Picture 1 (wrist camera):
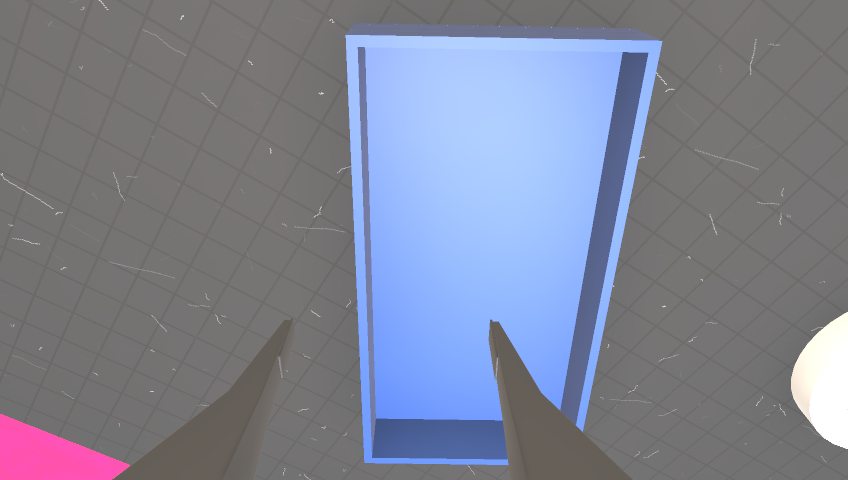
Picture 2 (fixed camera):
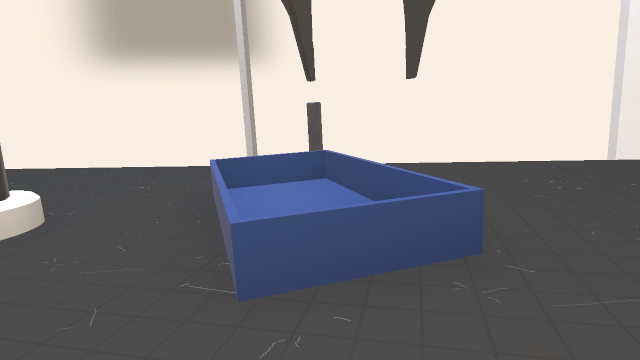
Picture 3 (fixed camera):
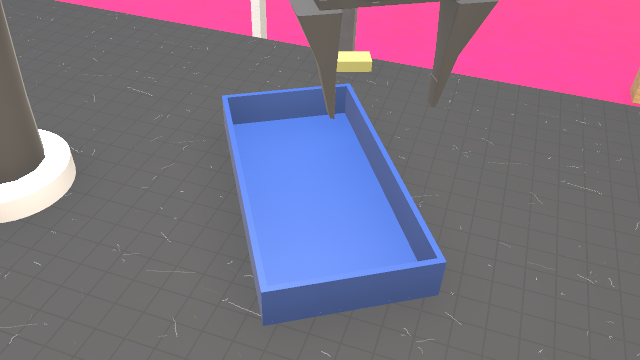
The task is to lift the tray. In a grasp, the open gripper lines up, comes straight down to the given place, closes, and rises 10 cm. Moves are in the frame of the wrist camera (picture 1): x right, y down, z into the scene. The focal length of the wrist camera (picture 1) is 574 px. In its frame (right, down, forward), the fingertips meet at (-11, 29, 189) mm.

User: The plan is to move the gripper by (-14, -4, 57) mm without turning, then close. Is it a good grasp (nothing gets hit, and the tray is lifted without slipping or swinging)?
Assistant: No.

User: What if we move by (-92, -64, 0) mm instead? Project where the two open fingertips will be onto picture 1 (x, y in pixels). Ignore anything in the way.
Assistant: (14, 133) and (209, 134)

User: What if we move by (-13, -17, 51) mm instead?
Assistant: (291, 268) and (445, 269)
